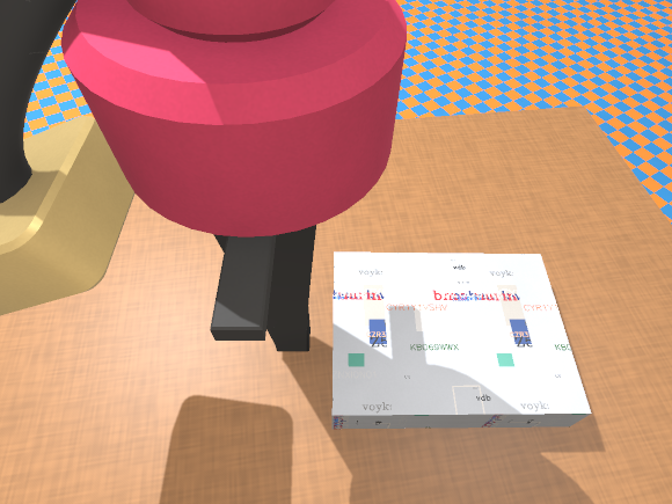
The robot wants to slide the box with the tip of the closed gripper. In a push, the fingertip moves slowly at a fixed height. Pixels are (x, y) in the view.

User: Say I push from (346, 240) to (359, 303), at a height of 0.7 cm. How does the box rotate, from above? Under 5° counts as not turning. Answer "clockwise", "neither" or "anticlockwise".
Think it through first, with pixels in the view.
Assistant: In the view, it goes mostly down.
The center of mass is at (444, 334). Projected to the push's height, it's at (443, 338).
The push's line passes left of the center of mass.
Pushing down, left of the center of mass, turns it counterclockwise.
Answer: anticlockwise
